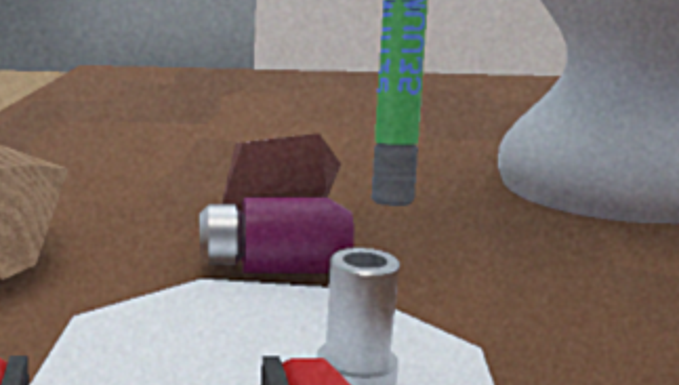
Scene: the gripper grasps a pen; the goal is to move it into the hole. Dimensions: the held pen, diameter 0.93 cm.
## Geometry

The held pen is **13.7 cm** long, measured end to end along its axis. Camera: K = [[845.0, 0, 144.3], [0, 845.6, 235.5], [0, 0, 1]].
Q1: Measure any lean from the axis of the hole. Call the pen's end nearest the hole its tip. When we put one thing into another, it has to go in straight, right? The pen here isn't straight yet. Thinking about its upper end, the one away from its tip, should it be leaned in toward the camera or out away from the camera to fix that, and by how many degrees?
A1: In toward the camera, 10.4 degrees.
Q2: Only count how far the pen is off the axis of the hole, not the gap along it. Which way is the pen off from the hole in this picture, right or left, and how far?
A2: Right, 4.8 mm
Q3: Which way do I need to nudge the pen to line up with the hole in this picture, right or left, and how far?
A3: Left, 4.8 mm
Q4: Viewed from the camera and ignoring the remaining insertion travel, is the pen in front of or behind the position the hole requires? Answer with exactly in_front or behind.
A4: behind
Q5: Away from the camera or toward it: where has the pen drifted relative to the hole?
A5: Away from it
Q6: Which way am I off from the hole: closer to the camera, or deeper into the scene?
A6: Deeper into the scene.
